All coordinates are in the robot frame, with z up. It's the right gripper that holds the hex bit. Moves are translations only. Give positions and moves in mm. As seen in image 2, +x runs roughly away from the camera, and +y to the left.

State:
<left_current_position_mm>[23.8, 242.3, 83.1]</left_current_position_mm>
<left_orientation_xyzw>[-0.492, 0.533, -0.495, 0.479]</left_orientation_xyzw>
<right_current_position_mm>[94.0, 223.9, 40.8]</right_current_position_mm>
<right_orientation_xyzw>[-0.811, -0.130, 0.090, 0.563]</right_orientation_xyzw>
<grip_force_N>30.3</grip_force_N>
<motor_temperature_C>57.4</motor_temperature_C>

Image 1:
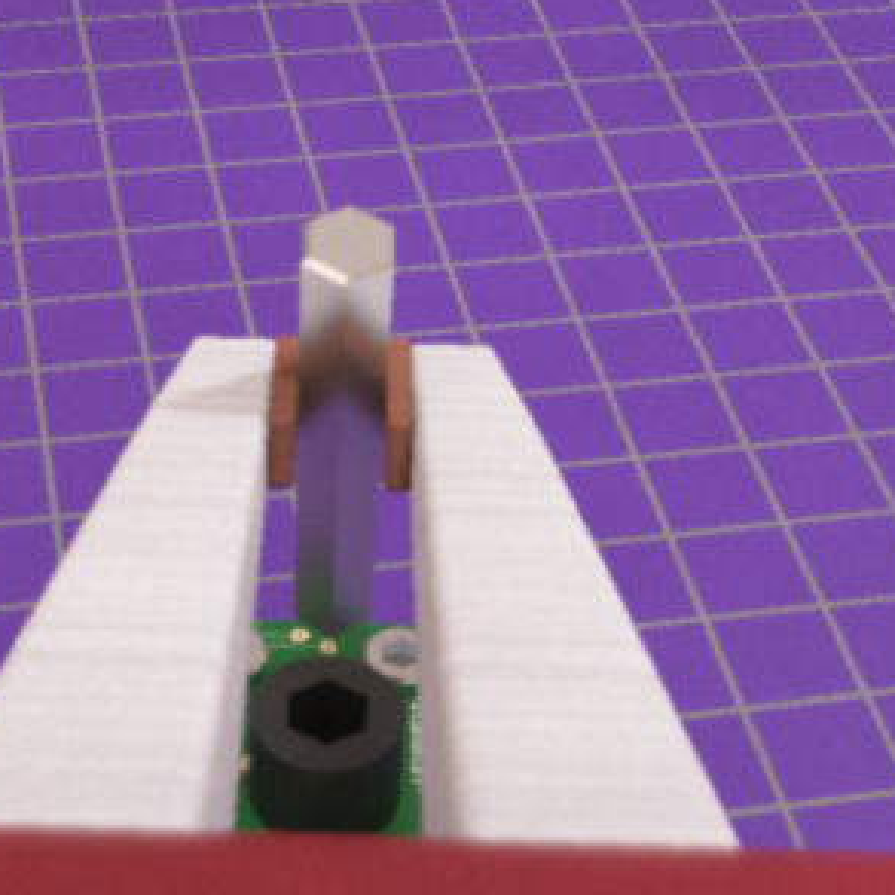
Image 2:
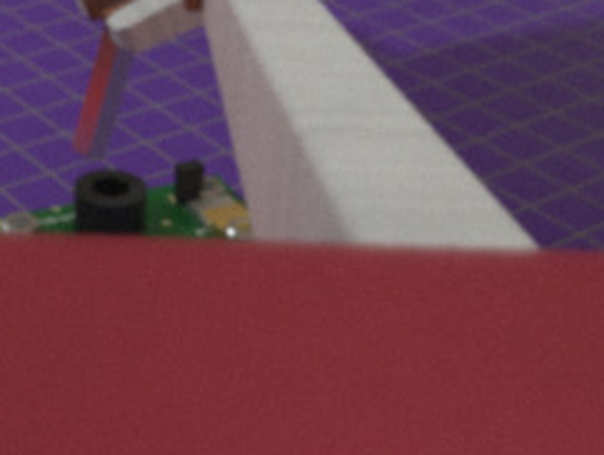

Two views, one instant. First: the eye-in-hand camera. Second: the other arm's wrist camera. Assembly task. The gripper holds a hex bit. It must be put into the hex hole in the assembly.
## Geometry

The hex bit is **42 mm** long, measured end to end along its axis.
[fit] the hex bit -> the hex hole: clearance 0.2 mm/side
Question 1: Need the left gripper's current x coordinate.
23.8 mm
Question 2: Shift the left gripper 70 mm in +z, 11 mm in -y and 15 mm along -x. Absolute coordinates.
[8.8, 231.3, 153.1]
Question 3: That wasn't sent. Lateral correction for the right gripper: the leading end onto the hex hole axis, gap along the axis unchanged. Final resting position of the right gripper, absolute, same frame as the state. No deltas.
[95.1, 220.1, 40.8]
